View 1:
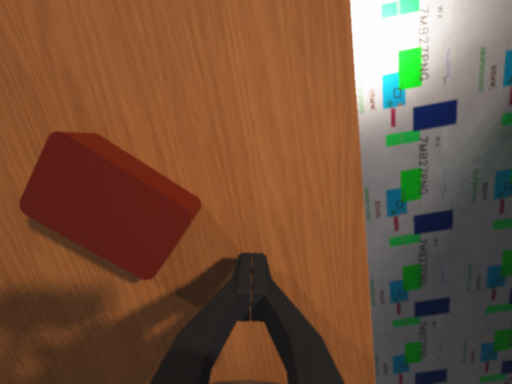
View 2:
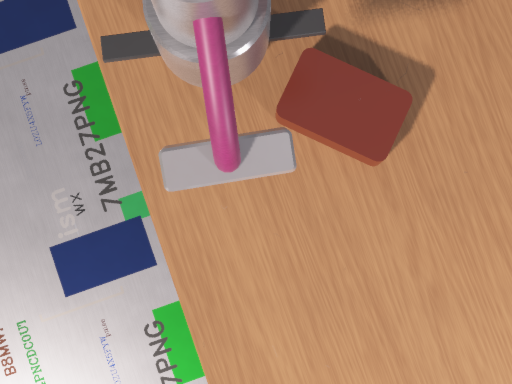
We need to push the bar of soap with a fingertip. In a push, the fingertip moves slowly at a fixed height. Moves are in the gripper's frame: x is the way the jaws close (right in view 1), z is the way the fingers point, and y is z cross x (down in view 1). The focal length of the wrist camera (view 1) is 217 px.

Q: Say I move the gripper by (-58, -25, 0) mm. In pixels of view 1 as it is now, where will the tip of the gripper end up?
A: (160, 226)

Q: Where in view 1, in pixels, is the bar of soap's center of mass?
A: (119, 205)

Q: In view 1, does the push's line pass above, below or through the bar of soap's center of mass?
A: Through it

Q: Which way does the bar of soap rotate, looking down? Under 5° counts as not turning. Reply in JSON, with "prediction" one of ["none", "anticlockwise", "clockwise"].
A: {"prediction": "none"}

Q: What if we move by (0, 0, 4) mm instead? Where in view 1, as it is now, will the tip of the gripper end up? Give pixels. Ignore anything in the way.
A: (252, 261)

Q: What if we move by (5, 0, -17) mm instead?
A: (260, 281)

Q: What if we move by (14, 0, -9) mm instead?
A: (274, 273)
